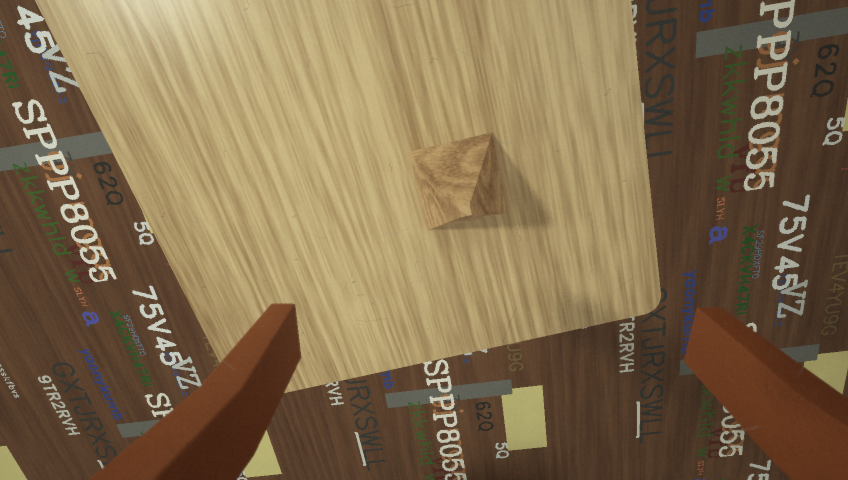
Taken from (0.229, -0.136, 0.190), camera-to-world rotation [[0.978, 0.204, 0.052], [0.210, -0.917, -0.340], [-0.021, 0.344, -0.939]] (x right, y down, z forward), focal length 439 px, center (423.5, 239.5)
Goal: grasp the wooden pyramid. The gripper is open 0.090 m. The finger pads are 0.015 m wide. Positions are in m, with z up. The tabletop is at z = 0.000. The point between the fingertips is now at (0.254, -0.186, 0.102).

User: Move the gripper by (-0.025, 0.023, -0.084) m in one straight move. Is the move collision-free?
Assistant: Yes

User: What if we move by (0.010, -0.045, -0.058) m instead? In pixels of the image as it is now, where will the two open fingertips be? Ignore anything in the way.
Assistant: (353, 352) and (584, 355)

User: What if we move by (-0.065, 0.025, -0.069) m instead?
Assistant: (180, 130) and (435, 130)

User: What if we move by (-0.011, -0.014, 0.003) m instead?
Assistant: (240, 380) and (626, 385)

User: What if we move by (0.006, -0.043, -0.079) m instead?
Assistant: (353, 319) and (561, 321)

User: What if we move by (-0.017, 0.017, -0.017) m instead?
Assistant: (258, 226) and (616, 227)

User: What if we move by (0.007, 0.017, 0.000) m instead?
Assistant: (336, 273) and (752, 276)
